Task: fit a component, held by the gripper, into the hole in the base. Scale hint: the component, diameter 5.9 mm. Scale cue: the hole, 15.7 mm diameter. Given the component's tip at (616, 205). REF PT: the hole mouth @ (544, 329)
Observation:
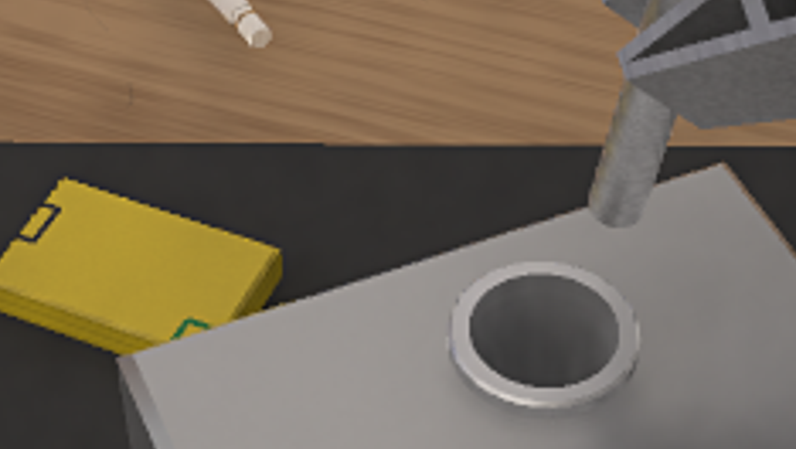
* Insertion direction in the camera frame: [0.02, 0.66, 0.75]
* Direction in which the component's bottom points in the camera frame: [-0.07, 0.55, 0.83]

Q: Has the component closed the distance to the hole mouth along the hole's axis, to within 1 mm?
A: No
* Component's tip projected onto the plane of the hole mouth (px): (609, 263)

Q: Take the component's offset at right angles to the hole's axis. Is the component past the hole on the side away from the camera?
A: Yes

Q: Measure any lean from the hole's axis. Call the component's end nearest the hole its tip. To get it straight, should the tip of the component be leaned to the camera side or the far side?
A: Lean it 7.0° to the camera side.

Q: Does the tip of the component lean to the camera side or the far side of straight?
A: It leans to the far side, by 7.0°.

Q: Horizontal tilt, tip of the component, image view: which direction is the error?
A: Left

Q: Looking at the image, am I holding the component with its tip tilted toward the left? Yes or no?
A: Yes
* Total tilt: 9.4°
